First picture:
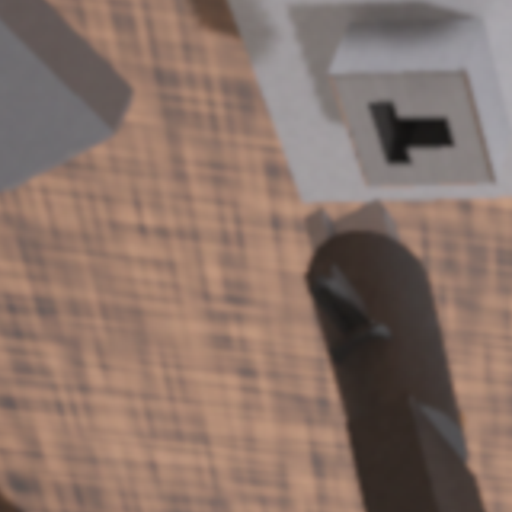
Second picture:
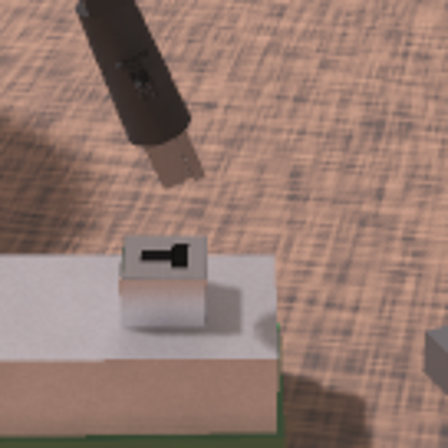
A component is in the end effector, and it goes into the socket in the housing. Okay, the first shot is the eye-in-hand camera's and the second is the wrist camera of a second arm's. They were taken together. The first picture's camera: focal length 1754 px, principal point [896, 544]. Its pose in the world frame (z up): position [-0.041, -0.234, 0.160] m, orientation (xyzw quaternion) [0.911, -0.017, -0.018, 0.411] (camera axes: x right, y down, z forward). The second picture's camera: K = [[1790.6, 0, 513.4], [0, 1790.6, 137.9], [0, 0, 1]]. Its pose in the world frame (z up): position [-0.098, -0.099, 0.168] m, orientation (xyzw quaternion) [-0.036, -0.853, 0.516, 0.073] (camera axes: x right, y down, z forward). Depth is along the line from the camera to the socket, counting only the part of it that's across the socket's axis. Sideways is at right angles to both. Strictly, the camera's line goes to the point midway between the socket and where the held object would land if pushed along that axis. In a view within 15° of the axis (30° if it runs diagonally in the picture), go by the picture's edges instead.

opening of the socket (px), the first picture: [414, 132]
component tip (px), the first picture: [354, 224]
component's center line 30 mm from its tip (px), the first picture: [414, 460]
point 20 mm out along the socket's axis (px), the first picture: [364, 279]
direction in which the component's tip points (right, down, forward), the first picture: [-0.34, -0.69, 0.64]
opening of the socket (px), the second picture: [164, 255]
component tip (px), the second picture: [182, 178]
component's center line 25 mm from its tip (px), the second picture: [114, 25]
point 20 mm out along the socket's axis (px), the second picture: [164, 132]
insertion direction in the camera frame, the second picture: [-0.09, 0.89, 0.46]
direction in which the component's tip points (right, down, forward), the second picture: [0.27, 0.83, 0.49]
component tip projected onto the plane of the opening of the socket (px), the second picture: [181, 255]
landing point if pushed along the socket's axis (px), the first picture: [386, 133]
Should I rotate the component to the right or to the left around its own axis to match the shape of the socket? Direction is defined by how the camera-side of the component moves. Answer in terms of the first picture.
right
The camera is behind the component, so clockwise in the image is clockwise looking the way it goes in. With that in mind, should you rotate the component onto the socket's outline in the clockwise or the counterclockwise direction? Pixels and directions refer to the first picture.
Rotate it in the clockwise direction.
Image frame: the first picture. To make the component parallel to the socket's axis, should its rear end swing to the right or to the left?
left
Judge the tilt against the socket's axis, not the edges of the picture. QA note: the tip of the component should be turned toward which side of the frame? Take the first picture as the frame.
Right
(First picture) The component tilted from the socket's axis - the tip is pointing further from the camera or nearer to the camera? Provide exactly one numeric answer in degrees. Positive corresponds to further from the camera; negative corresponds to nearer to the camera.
10.8
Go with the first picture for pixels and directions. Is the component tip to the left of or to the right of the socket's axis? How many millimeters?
left, 2.1 mm
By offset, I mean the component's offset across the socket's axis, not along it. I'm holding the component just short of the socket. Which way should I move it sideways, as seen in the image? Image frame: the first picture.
Right.
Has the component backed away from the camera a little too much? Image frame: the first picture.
Yes
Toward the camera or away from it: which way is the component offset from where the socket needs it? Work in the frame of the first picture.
Away
